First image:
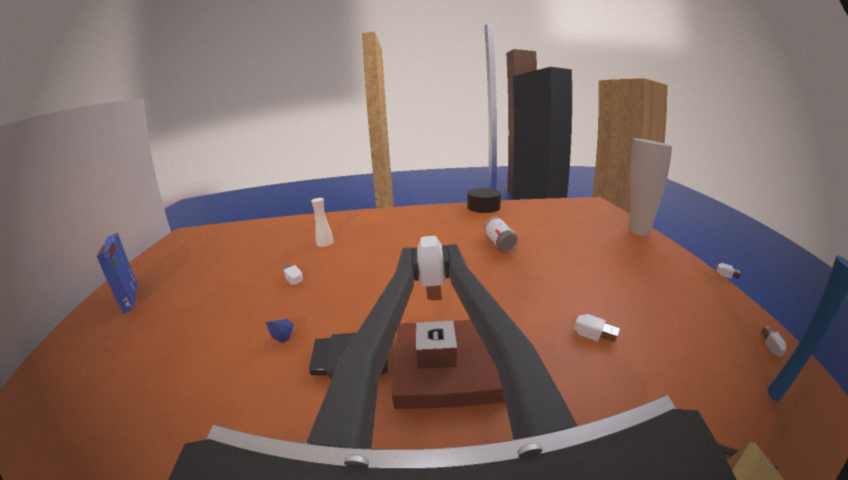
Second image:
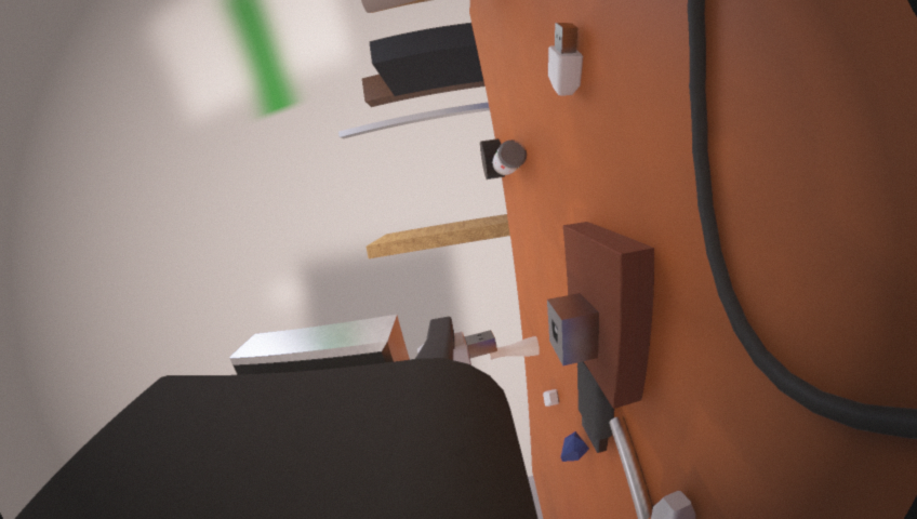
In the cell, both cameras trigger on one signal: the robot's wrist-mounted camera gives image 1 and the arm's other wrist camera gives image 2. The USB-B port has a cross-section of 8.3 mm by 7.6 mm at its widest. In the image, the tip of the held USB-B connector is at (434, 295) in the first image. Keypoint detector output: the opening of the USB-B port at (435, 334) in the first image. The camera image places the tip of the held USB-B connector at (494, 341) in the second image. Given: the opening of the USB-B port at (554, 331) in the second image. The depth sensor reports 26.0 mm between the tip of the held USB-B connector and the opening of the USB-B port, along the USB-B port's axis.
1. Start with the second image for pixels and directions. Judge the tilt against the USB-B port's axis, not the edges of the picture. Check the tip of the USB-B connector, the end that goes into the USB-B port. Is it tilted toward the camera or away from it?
Away from it

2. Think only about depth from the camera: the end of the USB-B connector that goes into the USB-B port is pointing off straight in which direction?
Away from the camera

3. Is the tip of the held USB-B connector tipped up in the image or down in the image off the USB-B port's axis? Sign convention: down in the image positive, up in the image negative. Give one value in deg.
-6.0

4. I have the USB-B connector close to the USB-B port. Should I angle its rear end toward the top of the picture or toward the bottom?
Top

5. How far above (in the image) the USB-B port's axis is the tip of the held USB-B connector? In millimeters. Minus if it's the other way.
0.6

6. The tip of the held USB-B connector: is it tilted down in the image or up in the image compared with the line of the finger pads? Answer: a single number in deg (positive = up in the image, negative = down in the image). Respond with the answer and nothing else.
1.7
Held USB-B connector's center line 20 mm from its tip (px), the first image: (431, 263)
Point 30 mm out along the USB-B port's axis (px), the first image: (434, 290)
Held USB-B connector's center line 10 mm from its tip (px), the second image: (471, 347)
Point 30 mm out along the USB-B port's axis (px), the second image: (485, 343)
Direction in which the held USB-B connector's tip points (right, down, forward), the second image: [0.97, -0.24, 0.06]
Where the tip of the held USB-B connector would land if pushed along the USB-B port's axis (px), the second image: (554, 330)
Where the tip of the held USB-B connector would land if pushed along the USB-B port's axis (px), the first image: (435, 333)

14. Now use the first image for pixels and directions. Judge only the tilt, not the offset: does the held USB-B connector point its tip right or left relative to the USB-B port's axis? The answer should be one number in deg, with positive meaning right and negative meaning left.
2.8
